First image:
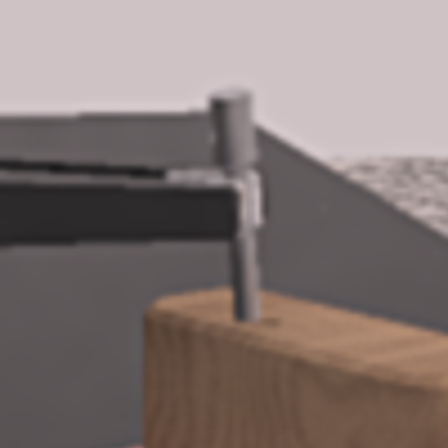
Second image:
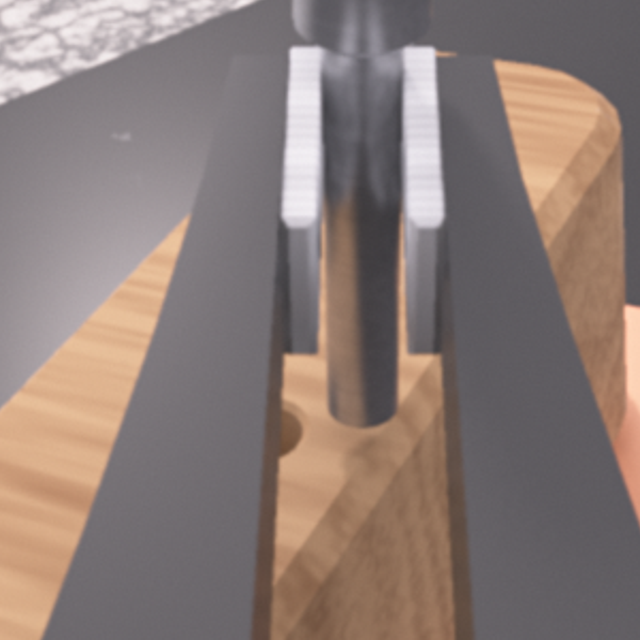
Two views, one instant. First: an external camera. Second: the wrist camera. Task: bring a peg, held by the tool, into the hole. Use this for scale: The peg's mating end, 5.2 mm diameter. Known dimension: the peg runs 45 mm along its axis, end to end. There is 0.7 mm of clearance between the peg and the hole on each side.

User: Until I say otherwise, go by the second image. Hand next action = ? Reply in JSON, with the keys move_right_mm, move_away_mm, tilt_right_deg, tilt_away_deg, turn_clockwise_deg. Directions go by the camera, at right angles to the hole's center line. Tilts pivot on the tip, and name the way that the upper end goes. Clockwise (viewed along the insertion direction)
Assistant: {"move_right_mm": -7.7, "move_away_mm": 1.3, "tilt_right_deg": -5, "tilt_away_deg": 4, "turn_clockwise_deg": 0}
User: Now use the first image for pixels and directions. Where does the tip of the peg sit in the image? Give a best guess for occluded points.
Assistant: x=247, y=318
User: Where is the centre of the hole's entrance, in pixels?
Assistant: x=263, y=321
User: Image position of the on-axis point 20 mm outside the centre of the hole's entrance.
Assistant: x=265, y=222
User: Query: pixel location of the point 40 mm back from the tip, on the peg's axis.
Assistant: x=232, y=119
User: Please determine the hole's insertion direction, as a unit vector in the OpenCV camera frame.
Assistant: [-0.02, 0.99, 0.15]
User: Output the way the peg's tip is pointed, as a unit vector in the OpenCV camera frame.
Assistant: [0.07, 0.97, 0.22]
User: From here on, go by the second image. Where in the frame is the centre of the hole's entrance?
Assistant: x=257, y=429
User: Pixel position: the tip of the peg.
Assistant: x=362, y=403
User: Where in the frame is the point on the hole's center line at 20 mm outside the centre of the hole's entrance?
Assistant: x=221, y=197
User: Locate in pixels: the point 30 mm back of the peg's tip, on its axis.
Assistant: x=362, y=42
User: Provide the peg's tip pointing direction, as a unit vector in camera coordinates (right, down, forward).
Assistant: [0.00, 0.82, 0.57]
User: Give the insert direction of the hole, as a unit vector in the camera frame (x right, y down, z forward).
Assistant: [0.09, 0.85, 0.52]
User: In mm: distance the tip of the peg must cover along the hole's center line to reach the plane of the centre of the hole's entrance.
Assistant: 2 mm
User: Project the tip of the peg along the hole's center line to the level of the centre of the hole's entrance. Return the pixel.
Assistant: x=365, y=425
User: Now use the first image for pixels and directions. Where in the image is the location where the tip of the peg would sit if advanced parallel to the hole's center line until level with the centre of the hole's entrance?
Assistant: x=246, y=328
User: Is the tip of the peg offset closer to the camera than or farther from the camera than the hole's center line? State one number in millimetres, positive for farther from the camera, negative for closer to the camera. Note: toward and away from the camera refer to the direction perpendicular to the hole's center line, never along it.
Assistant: -7
